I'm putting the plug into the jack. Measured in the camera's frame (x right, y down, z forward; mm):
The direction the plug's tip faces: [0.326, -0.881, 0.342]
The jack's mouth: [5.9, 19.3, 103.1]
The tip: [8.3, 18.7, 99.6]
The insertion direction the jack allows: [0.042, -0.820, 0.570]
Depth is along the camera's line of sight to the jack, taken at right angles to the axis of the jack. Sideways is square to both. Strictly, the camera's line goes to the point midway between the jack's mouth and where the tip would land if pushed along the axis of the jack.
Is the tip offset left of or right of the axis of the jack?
right
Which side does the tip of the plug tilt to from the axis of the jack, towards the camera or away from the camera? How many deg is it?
towards, 12°
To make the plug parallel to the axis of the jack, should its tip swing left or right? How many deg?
left, 17°
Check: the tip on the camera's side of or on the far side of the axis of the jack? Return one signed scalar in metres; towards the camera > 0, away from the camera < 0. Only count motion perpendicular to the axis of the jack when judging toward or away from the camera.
0.003
